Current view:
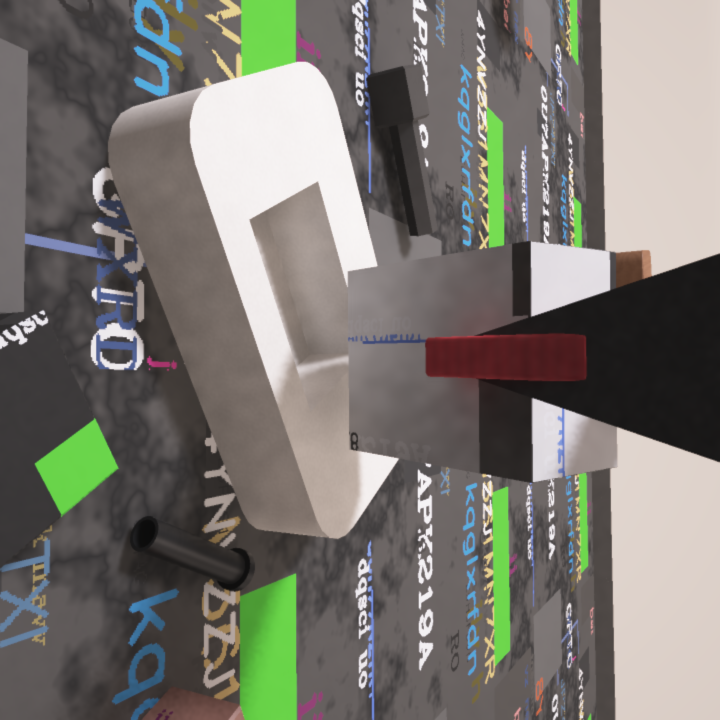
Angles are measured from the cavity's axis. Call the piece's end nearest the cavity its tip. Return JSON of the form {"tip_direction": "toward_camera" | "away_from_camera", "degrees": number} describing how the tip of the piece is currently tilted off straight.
{"tip_direction": "away_from_camera", "degrees": 24}
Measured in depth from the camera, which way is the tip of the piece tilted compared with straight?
Away from the camera
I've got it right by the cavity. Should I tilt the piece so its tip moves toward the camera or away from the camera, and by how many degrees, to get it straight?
Tip toward the camera, 24°
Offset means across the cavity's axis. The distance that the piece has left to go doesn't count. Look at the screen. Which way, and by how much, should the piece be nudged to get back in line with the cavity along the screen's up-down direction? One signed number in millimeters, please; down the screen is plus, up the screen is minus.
-16.2 mm
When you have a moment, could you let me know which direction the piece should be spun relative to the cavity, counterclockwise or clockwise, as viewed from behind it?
Counterclockwise
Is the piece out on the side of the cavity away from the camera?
Yes
